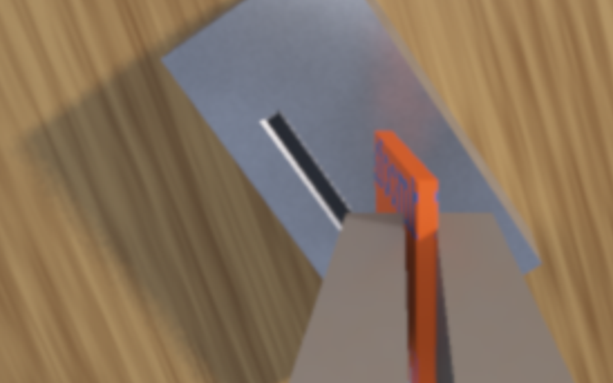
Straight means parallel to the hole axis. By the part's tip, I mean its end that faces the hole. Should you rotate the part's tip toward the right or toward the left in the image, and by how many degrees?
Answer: Toward the right, 7°

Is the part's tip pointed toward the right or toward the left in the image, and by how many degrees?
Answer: Toward the left, 7°

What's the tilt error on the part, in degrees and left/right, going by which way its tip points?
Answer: 7° left

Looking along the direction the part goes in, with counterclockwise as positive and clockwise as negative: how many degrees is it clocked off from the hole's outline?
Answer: -34°

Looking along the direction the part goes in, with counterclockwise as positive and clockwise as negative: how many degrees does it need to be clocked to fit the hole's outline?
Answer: 34°

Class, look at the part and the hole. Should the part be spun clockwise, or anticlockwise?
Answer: anticlockwise

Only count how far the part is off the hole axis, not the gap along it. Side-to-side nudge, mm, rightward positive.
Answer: -10 mm

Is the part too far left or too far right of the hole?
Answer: right

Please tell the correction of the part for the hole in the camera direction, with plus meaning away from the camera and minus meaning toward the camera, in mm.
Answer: +7 mm

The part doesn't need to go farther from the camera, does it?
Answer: Yes, it does.

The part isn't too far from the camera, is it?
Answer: No, it isn't.

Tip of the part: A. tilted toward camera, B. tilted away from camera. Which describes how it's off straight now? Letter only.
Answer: B

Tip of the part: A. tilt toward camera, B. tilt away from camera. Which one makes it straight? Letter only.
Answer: A

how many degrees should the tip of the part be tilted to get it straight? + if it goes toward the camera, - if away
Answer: +6°
